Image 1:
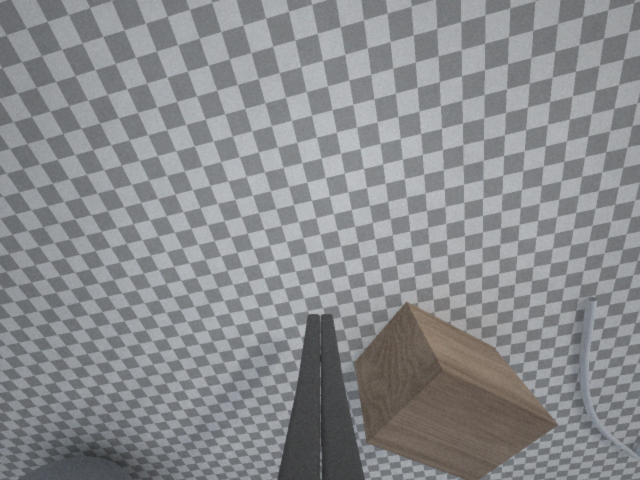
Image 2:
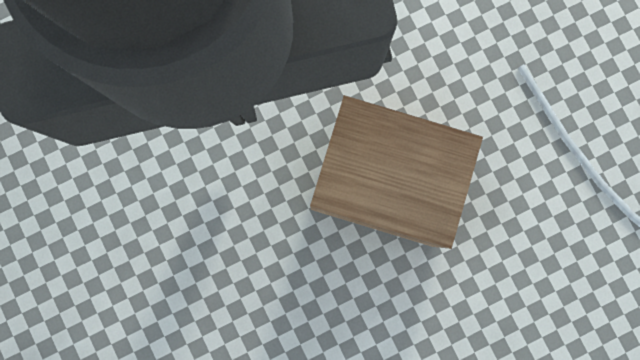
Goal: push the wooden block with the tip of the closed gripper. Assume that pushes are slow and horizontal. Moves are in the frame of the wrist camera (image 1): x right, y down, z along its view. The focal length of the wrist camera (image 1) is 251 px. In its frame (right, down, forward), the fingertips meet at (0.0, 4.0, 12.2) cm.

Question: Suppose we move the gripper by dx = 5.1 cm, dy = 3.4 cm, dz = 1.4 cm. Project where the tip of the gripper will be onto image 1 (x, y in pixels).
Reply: (414, 376)

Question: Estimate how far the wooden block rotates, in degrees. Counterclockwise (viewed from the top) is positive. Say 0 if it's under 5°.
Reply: 0
